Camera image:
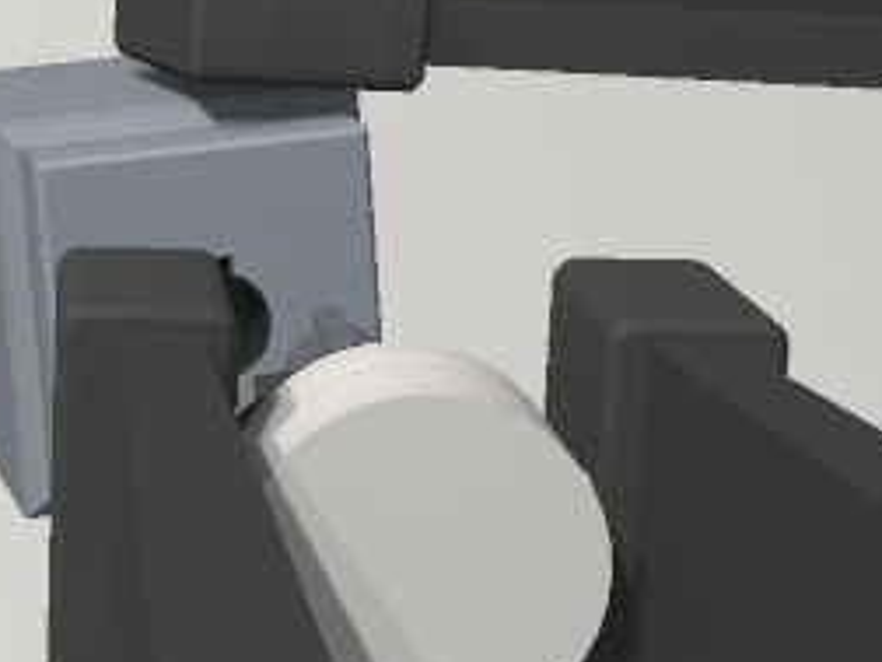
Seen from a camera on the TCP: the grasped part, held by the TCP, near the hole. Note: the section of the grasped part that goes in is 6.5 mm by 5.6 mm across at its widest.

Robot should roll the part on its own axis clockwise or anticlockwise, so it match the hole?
clockwise
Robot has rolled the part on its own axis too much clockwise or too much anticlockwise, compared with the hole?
anticlockwise
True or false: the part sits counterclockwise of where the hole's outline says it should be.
True.
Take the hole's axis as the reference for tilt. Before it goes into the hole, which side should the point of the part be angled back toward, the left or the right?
It should be angled back toward the left.
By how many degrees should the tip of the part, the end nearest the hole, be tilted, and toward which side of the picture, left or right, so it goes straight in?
9° to the left
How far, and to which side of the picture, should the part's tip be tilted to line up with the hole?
9° to the left
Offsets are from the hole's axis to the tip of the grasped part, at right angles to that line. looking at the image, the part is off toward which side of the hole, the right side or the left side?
the right side
